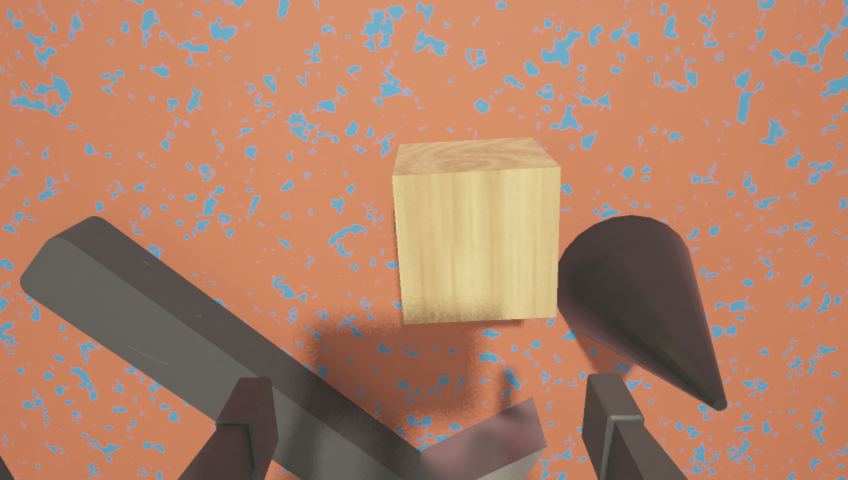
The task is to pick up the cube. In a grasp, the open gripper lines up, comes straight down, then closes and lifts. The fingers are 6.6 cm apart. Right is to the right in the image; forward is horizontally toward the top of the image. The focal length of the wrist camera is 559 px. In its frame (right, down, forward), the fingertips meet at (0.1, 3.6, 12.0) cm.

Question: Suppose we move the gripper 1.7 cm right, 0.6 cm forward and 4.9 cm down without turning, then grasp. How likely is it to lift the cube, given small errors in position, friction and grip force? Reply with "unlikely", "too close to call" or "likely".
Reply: unlikely

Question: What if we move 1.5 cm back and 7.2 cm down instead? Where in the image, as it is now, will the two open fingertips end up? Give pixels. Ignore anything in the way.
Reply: (331, 313) and (523, 311)

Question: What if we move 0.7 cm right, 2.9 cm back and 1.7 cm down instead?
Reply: (330, 460) and (583, 458)

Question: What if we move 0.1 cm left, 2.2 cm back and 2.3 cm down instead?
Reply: (301, 423) and (549, 420)

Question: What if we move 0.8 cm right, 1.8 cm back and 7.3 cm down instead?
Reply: (357, 319) and (547, 317)
